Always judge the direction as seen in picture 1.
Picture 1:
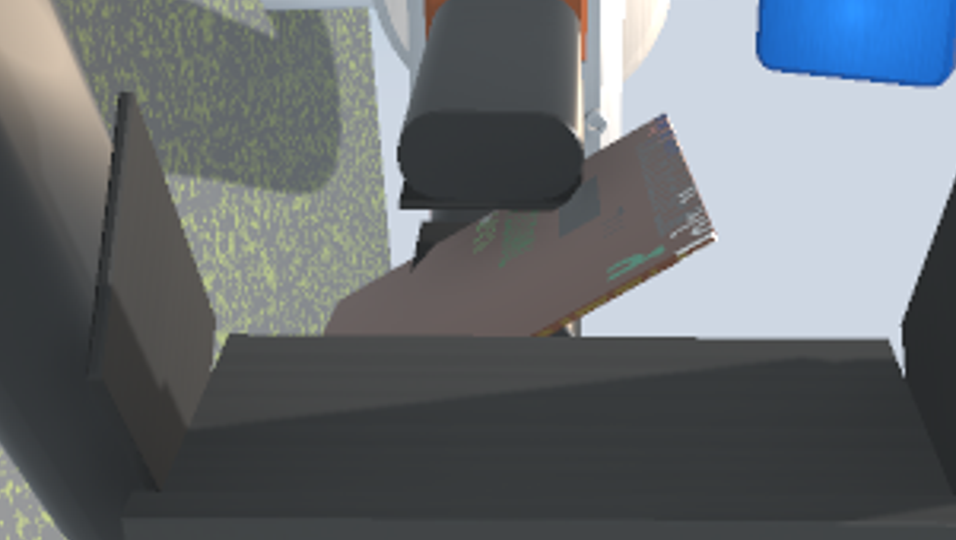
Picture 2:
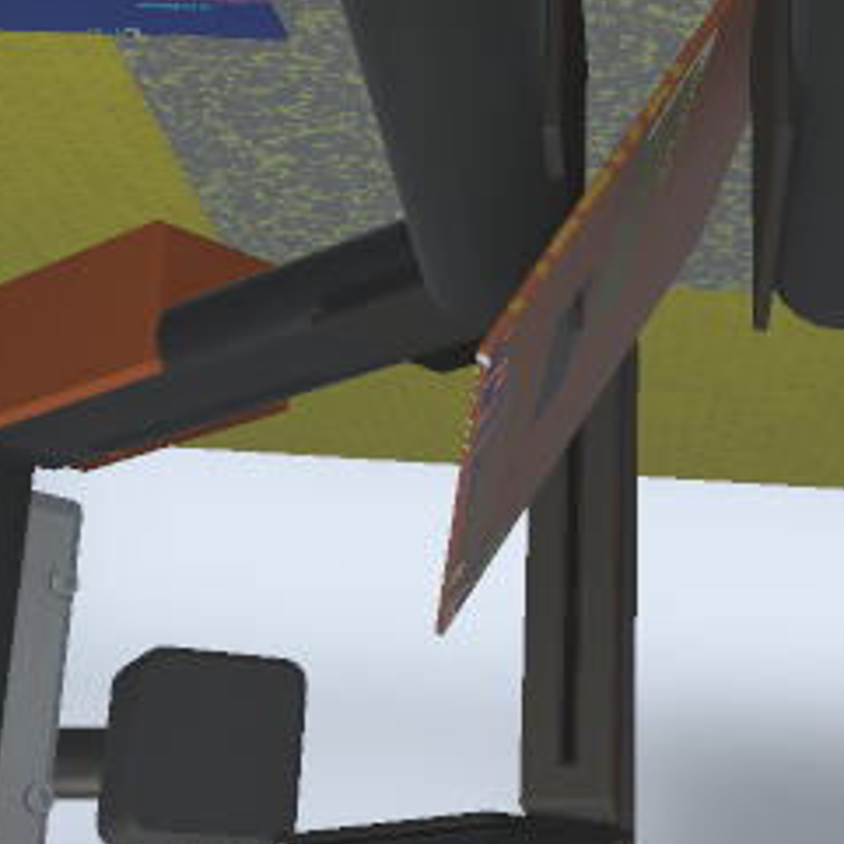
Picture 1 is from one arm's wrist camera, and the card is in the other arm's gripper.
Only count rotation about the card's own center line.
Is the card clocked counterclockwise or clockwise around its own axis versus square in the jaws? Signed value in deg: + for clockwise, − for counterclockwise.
-30

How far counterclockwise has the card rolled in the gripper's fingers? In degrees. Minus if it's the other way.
30
